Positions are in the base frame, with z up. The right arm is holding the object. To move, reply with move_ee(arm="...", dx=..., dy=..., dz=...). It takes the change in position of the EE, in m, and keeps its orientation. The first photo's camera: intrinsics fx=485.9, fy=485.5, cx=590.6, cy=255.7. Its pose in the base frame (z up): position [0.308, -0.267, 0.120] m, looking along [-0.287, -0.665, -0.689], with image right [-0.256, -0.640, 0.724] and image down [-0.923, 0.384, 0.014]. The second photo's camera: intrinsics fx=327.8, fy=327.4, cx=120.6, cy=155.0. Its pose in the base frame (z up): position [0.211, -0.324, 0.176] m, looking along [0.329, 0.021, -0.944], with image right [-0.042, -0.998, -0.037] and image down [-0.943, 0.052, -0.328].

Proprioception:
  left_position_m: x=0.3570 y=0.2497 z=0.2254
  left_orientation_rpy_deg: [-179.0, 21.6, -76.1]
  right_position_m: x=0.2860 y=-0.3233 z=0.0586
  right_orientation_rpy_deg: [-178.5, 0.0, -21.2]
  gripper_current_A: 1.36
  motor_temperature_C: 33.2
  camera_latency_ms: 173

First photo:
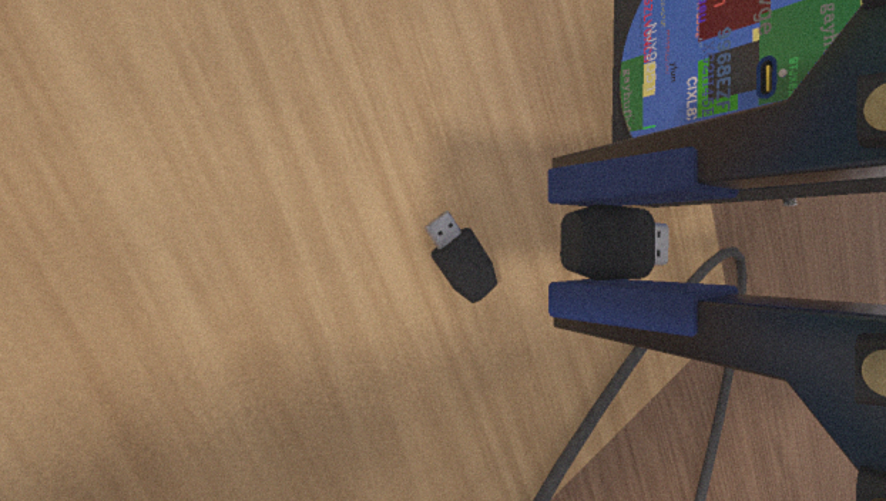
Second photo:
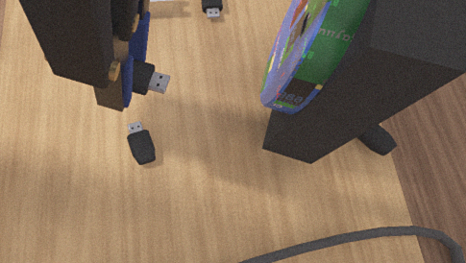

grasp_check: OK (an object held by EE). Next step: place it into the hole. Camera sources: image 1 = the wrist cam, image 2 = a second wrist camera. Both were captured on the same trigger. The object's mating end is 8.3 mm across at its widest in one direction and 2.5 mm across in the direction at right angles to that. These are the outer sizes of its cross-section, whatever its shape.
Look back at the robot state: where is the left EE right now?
x=0.3570 y=0.2497 z=0.2254
